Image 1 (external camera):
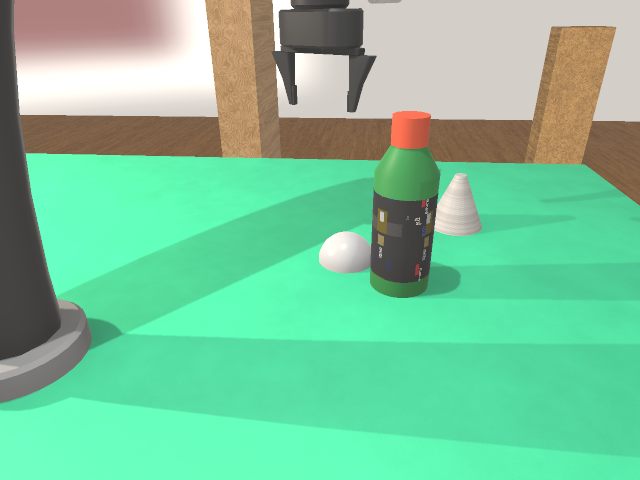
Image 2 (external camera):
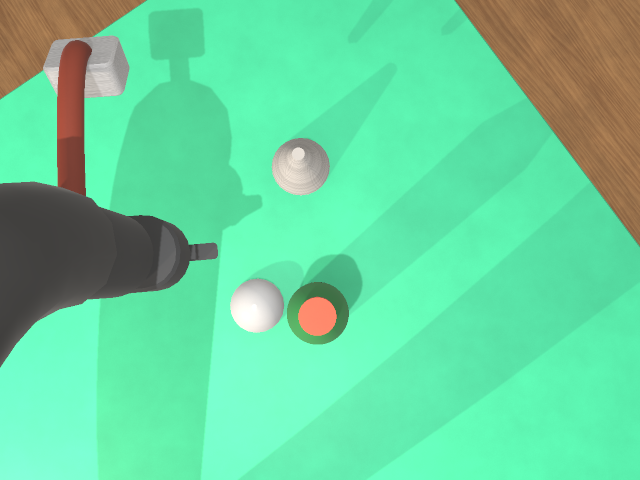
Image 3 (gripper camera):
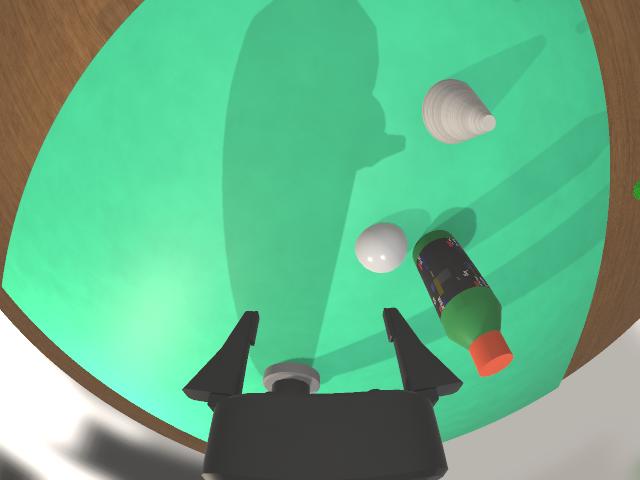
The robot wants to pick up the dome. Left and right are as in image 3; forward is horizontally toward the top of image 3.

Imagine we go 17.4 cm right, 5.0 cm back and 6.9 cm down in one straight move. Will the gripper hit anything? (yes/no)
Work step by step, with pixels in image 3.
Path of the gripper's tip: (321, 313) to (500, 283)
Height above the table: 12.9 cm to 6.0 cm
After 9.1 cm, a finger hits the bottle at (484, 299).
Answer: yes
